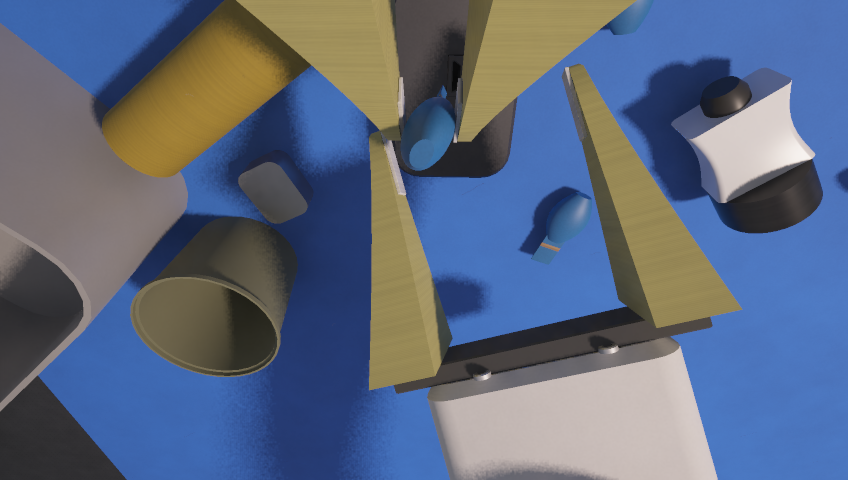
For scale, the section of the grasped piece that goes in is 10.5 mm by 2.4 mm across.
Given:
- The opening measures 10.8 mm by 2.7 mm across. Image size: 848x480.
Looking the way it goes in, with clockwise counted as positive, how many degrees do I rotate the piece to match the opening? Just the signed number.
-27
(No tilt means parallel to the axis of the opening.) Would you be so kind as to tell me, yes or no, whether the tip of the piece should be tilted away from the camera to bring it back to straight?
No
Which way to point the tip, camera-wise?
Toward the camera.
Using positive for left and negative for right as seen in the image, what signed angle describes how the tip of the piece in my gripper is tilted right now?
-6°
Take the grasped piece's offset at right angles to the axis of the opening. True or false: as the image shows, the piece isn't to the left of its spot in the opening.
False
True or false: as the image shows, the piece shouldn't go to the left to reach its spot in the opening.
True
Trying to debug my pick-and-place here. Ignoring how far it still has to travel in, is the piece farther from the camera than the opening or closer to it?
Closer
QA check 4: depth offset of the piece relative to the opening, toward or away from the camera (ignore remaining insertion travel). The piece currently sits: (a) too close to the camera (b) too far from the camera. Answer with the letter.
a
